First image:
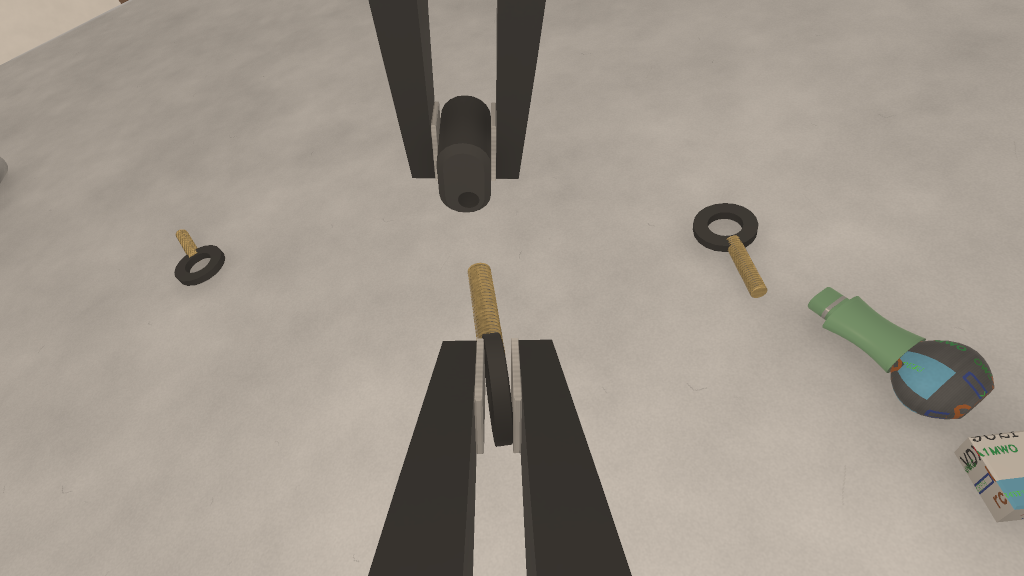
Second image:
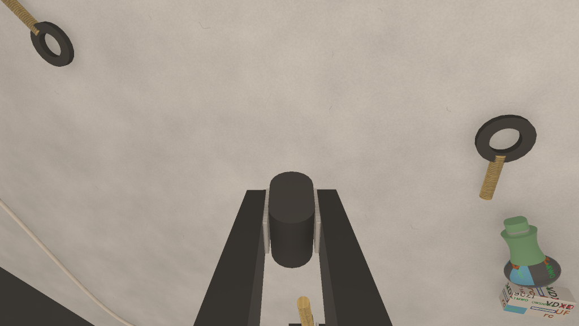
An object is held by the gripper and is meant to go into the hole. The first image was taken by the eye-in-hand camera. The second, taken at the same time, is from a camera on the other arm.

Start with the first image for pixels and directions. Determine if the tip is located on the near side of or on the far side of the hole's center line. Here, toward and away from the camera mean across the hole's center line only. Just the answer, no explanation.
Near side
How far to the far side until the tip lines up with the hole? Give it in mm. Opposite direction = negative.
+10.5
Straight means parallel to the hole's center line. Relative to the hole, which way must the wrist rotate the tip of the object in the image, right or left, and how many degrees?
Right, 7.2 degrees
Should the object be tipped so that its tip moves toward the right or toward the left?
Its tip should move toward the right.
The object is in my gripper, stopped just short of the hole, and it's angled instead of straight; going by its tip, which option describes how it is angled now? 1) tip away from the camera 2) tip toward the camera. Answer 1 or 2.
1
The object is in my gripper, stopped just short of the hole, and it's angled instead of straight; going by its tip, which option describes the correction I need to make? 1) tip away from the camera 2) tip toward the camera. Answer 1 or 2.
2
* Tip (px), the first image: (479, 270)
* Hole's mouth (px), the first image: (468, 200)
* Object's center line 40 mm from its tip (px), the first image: (501, 415)
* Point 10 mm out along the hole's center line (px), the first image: (467, 223)
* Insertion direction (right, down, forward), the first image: [-0.02, -0.79, 0.61]
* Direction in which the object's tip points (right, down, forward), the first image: [-0.15, -0.76, 0.63]
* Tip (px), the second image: (303, 301)
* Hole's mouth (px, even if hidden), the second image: (294, 230)
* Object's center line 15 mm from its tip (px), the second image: (306, 319)
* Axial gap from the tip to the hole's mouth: 36.4 mm
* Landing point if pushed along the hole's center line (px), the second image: (304, 250)
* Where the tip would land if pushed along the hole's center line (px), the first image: (480, 173)
